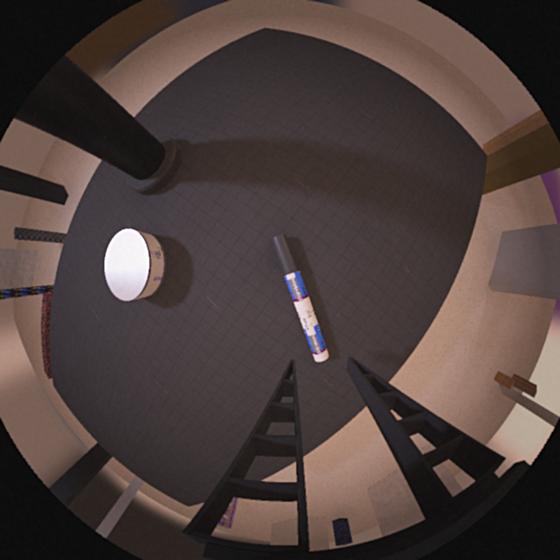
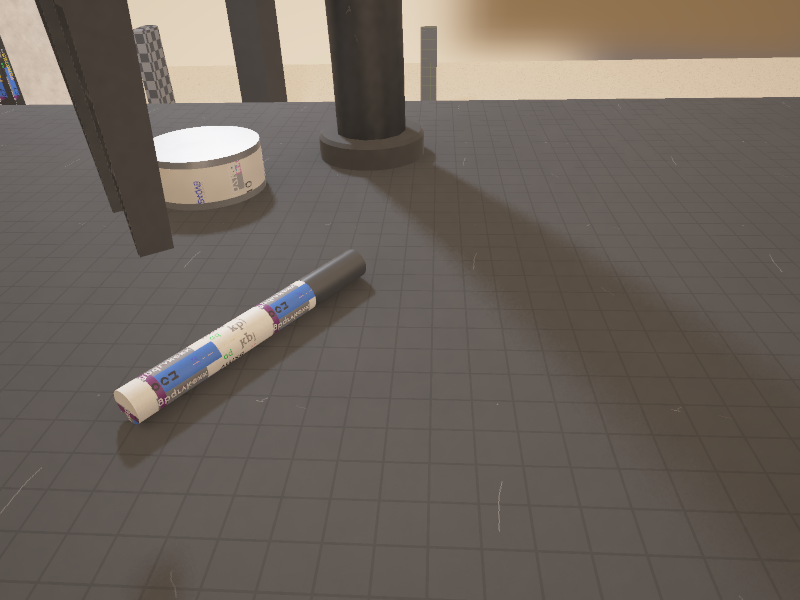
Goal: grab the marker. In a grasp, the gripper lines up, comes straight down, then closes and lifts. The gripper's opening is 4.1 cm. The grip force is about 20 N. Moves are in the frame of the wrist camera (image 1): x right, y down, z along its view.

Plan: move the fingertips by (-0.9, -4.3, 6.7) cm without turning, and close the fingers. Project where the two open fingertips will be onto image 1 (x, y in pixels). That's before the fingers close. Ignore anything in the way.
(282, 300) and (320, 299)

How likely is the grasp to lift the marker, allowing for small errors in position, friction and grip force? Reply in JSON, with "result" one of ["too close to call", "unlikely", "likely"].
{"result": "likely"}
